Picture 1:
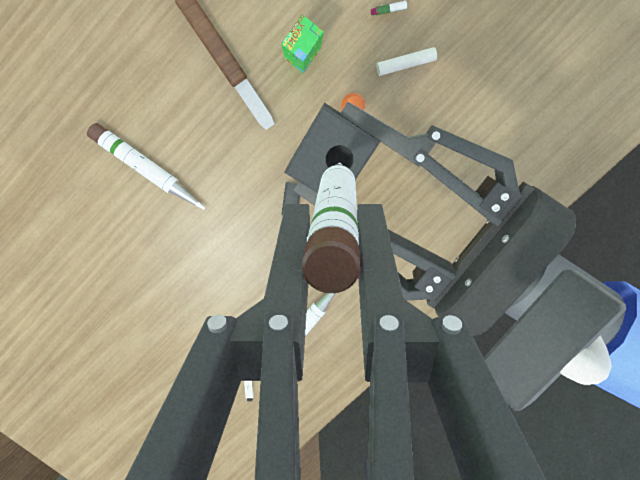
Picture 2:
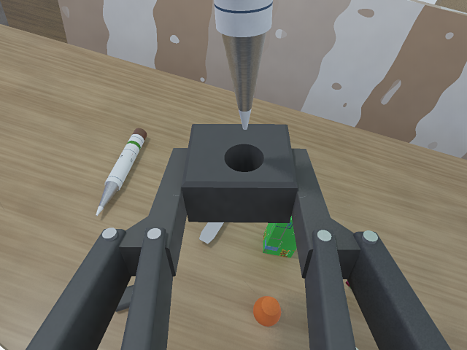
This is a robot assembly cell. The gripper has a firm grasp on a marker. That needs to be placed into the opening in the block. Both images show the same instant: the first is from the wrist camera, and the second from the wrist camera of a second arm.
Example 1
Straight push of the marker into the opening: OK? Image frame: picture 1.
Yes. It's lined up and straight, so slide it straight in.
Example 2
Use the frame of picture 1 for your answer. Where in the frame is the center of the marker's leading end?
[339, 164]
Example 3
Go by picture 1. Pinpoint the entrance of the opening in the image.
[339, 159]
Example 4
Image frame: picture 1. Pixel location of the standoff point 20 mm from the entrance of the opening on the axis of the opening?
[339, 166]
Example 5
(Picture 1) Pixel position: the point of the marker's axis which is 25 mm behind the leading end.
[338, 175]
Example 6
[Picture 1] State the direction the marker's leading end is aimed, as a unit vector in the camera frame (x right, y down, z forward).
[0.06, -0.39, 0.92]
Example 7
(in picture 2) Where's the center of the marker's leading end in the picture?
[245, 128]
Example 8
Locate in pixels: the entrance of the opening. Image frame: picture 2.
[244, 157]
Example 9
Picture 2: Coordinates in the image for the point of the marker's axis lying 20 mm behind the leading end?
[244, 81]
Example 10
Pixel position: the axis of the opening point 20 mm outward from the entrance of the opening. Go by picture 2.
[245, 119]
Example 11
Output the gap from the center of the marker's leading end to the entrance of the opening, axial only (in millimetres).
16
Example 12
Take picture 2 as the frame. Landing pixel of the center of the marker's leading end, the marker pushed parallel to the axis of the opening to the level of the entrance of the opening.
[244, 157]
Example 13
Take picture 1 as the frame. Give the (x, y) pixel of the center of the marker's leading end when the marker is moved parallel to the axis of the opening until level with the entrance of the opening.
[339, 159]
